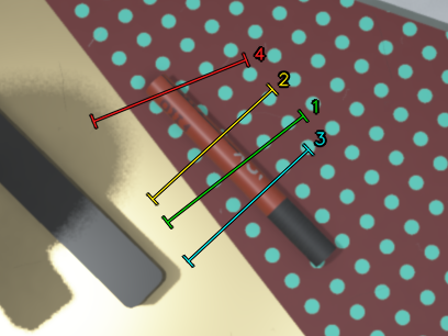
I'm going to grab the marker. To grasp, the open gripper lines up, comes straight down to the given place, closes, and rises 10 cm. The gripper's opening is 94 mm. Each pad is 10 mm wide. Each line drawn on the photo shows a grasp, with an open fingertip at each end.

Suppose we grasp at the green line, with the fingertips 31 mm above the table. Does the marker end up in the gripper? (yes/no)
no
